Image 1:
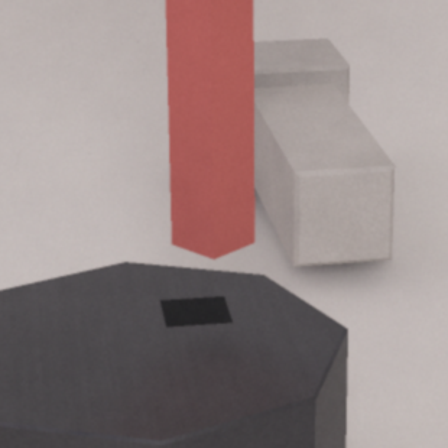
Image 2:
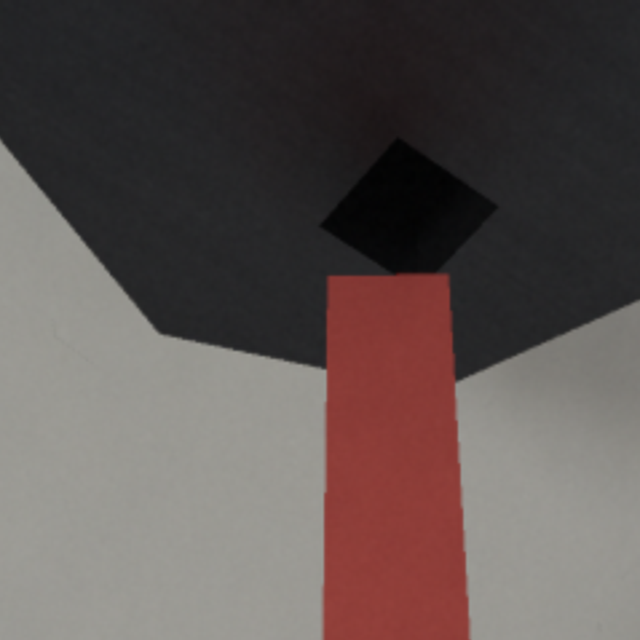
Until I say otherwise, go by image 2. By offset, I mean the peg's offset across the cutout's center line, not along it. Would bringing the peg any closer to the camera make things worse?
No
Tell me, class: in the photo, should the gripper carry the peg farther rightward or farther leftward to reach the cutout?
It should carry it farther rightward.
